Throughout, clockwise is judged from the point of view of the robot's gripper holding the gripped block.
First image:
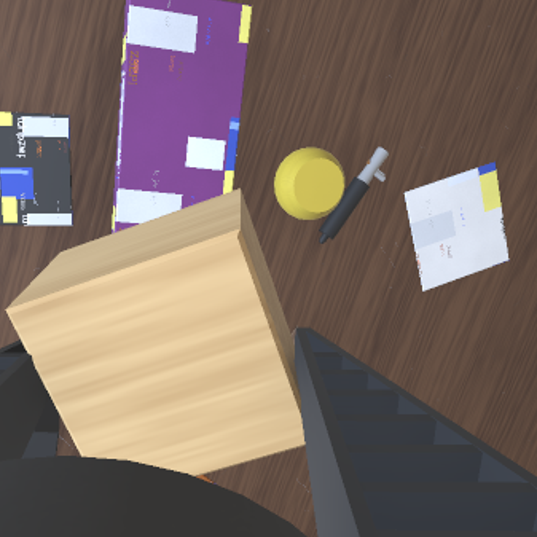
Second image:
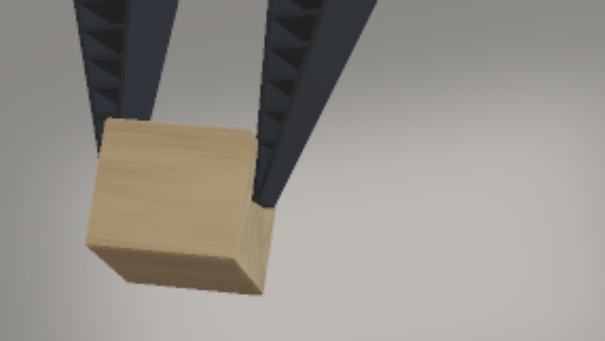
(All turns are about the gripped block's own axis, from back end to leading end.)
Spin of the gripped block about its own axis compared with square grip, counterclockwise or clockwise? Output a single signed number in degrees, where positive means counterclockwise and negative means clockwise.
19
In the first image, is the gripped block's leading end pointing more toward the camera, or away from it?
away
